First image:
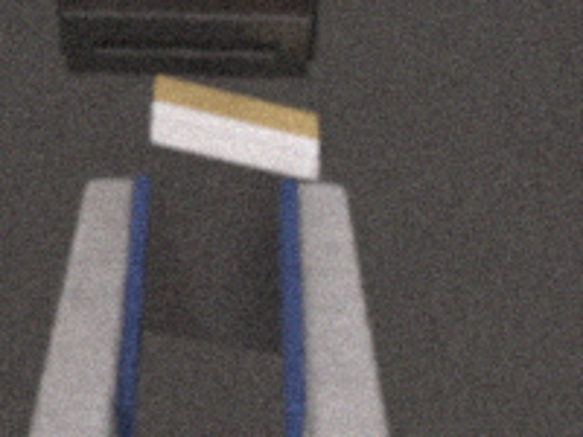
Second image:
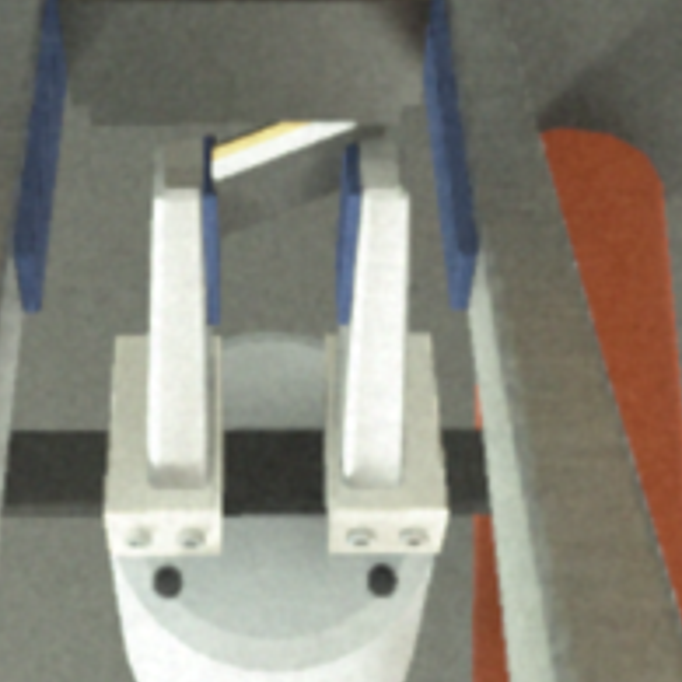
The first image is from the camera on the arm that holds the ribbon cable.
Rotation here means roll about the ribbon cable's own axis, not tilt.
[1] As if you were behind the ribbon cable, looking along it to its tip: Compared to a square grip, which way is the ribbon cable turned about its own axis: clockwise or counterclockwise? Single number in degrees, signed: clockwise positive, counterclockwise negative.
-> 22
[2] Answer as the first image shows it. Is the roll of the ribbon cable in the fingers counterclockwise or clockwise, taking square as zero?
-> Clockwise
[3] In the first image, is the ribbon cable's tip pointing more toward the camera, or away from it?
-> Away
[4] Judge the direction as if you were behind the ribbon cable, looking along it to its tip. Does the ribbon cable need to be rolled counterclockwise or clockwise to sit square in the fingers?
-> Counterclockwise
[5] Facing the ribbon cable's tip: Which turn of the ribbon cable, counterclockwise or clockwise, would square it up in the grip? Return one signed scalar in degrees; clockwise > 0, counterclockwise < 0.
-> 22
